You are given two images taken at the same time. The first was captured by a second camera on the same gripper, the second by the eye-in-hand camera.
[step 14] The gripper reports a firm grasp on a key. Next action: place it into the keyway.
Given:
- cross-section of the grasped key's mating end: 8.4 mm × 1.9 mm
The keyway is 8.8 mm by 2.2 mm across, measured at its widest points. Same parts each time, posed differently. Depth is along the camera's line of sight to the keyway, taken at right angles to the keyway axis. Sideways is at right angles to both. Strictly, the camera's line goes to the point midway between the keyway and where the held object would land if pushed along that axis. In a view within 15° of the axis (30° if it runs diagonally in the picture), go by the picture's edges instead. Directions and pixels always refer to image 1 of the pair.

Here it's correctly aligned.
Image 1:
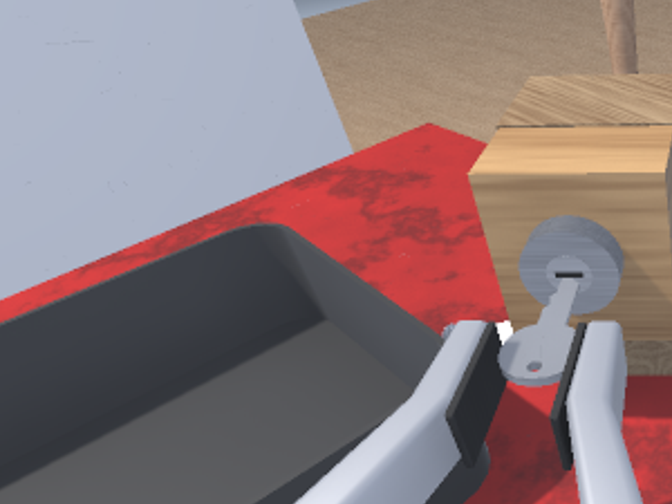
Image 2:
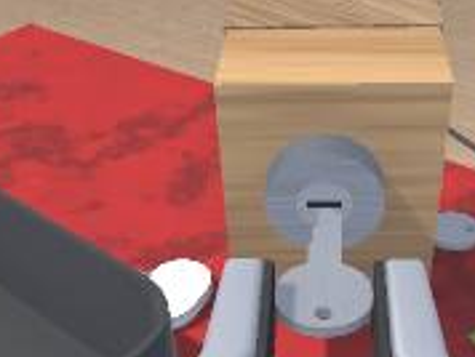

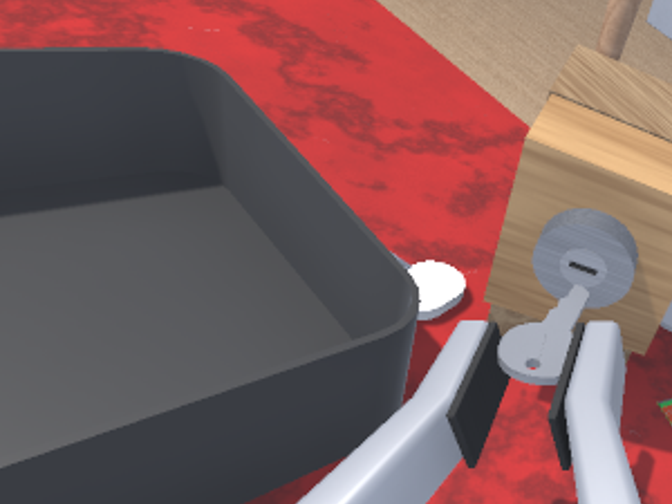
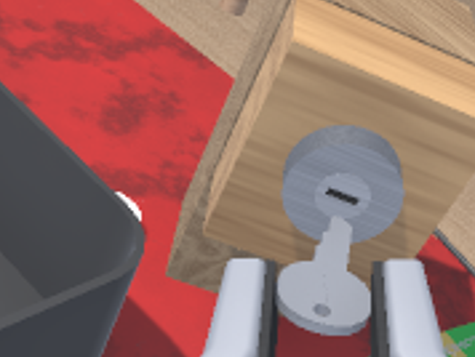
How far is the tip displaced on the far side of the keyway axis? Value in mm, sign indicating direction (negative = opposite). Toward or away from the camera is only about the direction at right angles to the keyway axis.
+5
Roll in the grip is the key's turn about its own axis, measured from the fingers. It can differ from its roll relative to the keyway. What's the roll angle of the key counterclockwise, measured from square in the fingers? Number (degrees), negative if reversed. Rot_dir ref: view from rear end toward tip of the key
-14
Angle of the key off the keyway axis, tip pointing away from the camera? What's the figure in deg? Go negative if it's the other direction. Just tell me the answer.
+2

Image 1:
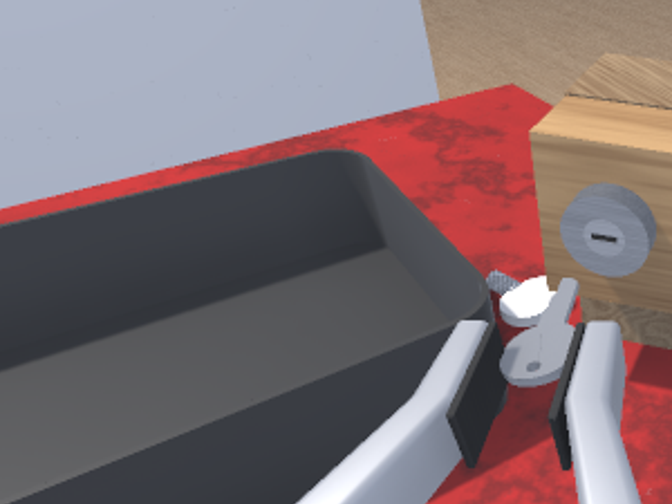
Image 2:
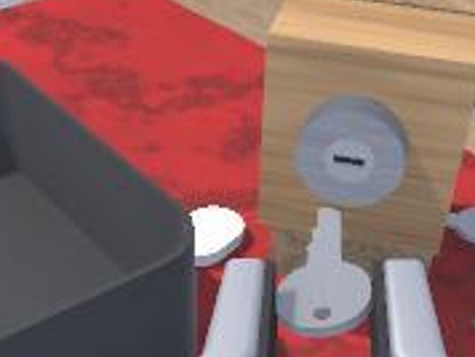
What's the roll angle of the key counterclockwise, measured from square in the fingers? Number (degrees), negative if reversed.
+10
